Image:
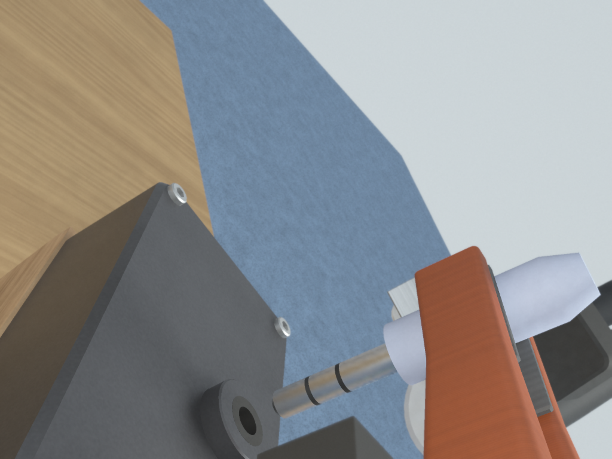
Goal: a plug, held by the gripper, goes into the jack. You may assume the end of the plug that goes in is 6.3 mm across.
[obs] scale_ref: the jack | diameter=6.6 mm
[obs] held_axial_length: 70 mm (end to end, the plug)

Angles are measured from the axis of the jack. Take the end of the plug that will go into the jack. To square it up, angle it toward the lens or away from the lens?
Toward the lens
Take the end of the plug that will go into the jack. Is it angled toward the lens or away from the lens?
Away from the lens
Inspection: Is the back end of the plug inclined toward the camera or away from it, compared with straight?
The back end is inclined 3° toward the camera.
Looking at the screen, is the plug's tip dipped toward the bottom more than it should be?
No
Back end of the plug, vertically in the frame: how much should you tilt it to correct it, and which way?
3°, up
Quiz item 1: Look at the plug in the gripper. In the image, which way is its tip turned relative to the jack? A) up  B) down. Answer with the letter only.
A
